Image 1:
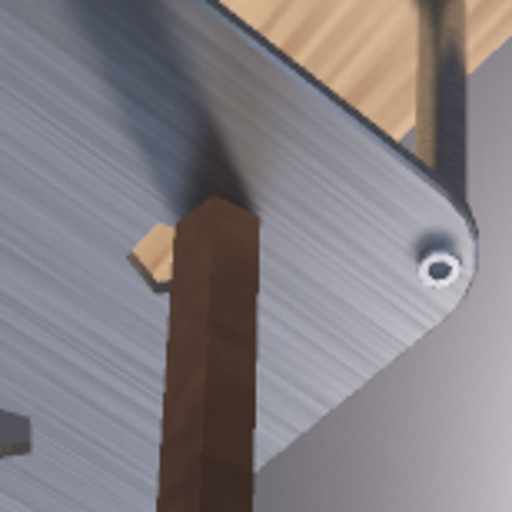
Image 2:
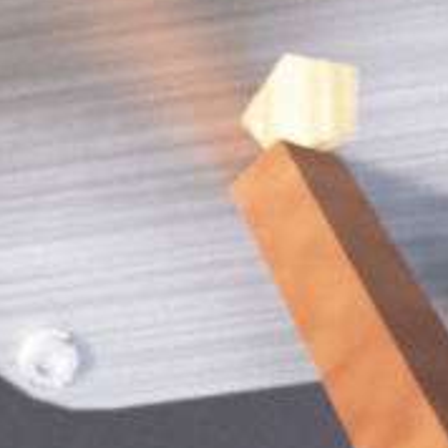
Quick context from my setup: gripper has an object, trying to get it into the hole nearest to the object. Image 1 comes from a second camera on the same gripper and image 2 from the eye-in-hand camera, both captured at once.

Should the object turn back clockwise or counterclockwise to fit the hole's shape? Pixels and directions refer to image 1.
counterclockwise

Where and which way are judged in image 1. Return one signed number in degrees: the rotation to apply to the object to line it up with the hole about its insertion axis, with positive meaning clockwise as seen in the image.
-9

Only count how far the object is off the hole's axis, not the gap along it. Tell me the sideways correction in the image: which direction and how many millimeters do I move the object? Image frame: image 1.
Left, 4.0 mm

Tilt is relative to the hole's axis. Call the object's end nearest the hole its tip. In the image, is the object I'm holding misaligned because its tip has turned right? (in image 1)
No

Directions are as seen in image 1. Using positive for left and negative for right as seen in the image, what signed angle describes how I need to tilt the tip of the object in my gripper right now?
-3°

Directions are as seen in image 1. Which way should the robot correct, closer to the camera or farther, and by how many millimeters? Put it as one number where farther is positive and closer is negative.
+4.0 mm

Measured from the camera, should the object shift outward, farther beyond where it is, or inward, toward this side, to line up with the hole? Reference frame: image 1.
Outward
